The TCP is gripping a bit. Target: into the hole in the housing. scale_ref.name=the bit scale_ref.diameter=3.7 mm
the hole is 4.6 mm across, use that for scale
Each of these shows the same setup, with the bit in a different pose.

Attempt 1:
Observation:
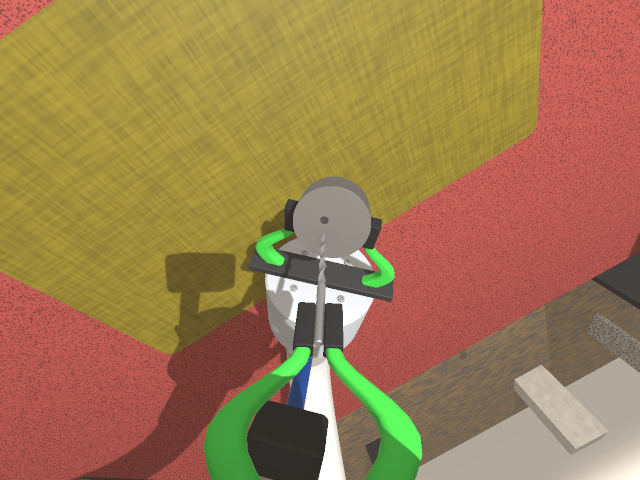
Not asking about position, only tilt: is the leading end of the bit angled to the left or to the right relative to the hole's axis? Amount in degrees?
Left, 6.5°

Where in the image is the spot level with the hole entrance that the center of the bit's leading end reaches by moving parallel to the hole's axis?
[324, 235]

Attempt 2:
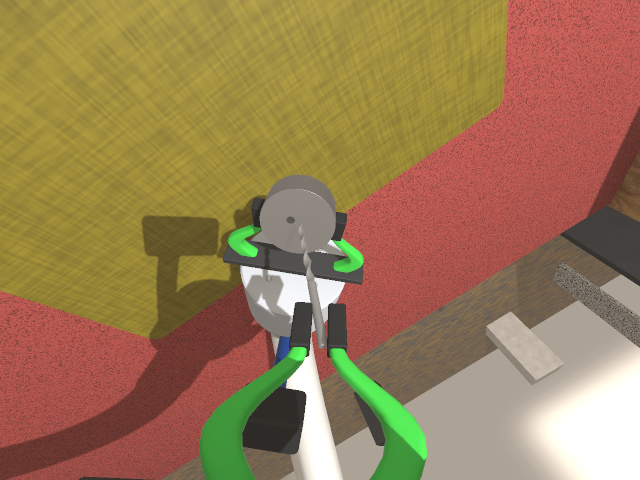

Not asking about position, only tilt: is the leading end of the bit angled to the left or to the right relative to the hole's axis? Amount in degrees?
Left, 15.0°

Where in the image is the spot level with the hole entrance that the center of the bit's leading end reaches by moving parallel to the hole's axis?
[302, 219]

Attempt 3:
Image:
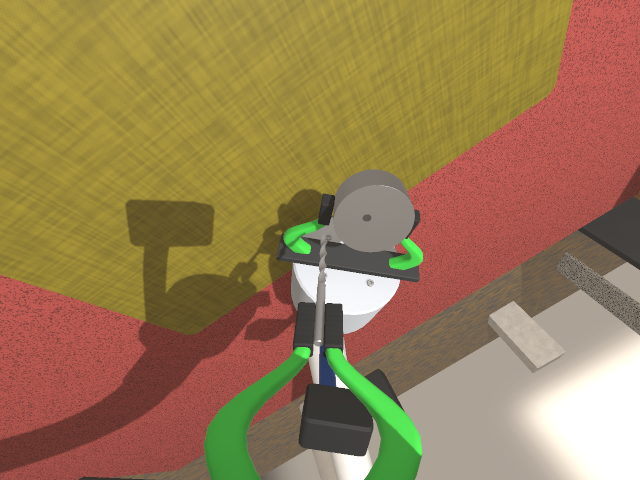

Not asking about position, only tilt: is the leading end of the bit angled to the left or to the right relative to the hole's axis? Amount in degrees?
0.0°

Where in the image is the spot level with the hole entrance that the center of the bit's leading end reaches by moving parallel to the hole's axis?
[324, 235]

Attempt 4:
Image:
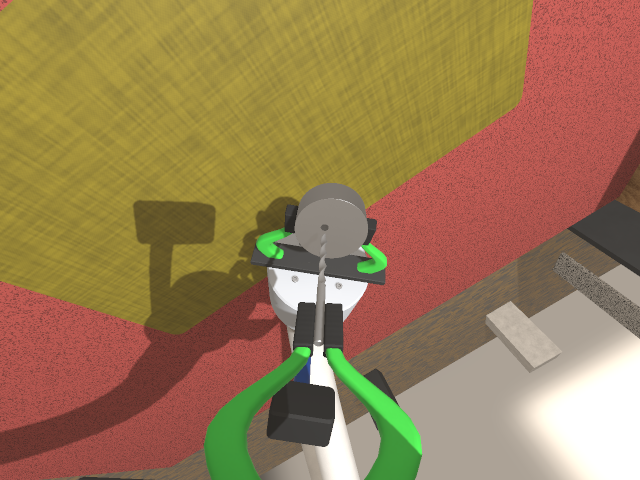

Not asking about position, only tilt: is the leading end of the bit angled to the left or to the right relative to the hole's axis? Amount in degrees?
0.0°

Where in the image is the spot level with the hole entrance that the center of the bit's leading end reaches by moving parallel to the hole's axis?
[324, 227]

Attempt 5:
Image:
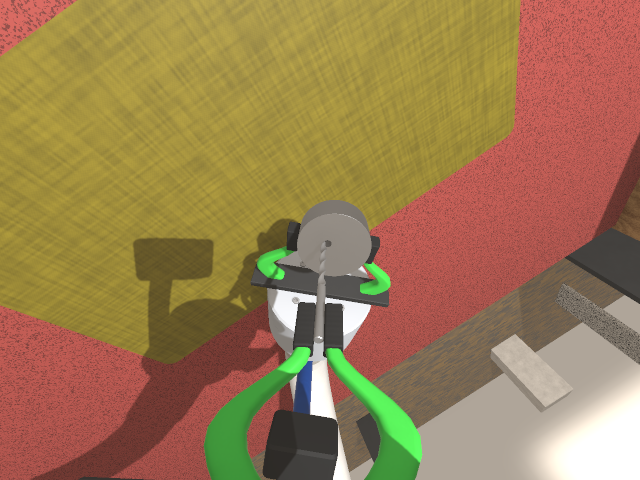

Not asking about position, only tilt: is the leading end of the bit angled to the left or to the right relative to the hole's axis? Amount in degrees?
0.0°

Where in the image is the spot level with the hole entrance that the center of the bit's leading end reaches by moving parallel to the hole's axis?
[324, 243]

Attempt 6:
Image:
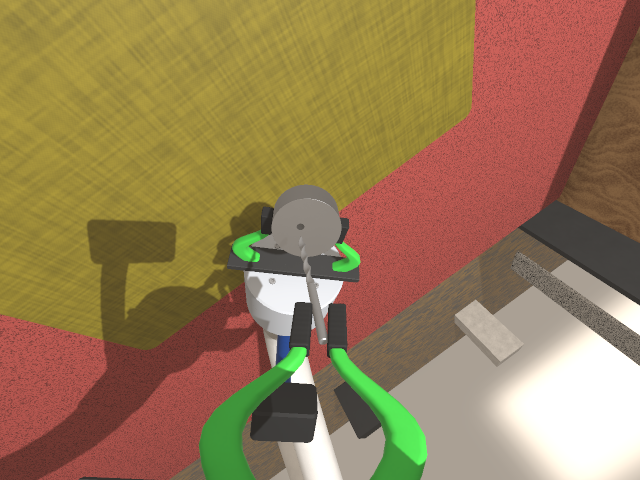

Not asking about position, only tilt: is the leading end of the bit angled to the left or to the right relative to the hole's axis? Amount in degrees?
Left, 7.0°

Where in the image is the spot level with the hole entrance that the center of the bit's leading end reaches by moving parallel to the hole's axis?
[300, 223]

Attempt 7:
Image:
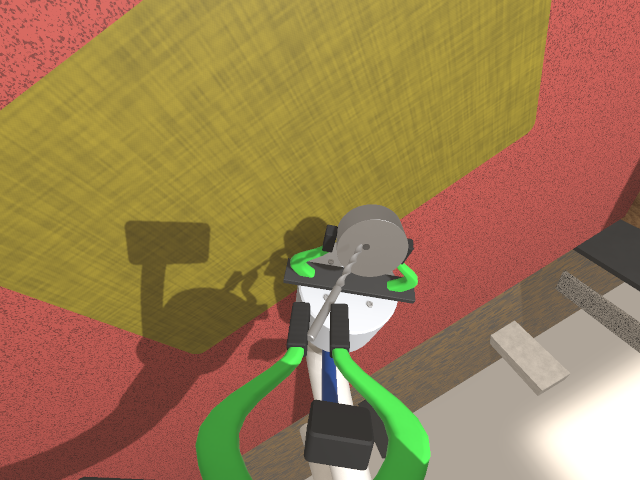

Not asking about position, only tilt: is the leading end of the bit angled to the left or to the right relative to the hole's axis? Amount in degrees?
Right, 20.3°

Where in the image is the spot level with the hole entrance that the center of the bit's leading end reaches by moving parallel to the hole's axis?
[359, 236]

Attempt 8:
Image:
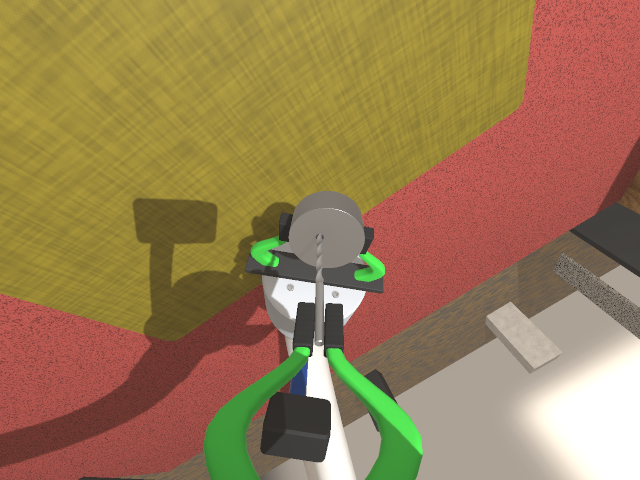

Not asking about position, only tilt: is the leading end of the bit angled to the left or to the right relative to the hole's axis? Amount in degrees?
Left, 2.4°

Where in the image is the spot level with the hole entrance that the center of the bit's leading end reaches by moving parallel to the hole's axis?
[319, 235]
